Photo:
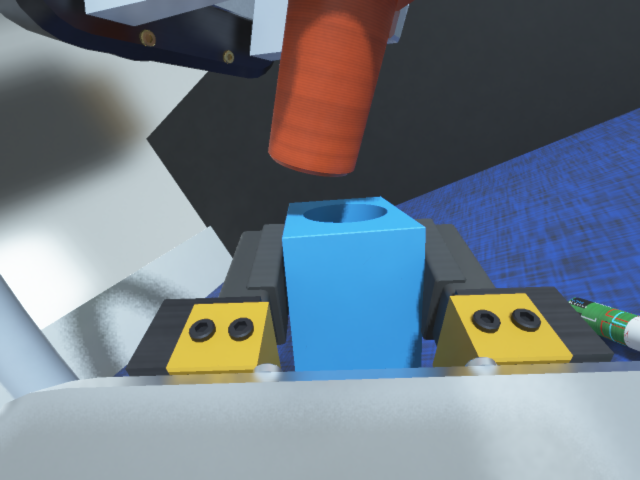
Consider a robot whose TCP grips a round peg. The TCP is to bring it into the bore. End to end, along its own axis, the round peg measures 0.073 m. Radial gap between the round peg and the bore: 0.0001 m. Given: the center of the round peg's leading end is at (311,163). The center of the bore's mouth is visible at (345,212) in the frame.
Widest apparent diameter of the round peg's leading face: 78 px
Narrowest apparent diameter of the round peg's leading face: 19 px
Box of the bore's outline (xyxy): [303, 203, 387, 222]
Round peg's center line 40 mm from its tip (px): (339,18)
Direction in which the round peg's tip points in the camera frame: [-0.21, 0.88, 0.43]
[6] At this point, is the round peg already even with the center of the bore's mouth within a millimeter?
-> No
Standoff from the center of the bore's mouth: 16.7 mm
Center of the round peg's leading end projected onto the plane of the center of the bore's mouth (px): (314,213)
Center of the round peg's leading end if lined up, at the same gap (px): (342,161)
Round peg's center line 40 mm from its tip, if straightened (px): (301,22)
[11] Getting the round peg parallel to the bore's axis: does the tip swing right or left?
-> Right
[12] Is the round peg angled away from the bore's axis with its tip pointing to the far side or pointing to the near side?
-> Far side
